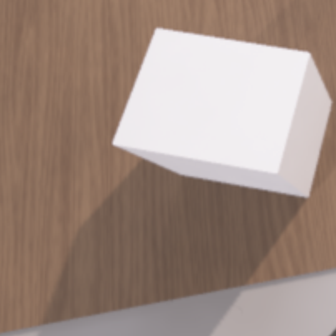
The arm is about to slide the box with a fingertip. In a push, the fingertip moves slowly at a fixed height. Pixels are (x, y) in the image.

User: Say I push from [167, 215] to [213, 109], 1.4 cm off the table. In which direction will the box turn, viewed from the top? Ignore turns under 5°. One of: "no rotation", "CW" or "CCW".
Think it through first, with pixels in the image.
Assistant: In the image, it goes mostly up.
The center of mass is at [238, 120]. Projected to the push's height, it's at [249, 129].
The push's line passes left of the center of mass.
Pushing up, left of the center of mass, turns it clockwise.
Answer: CW
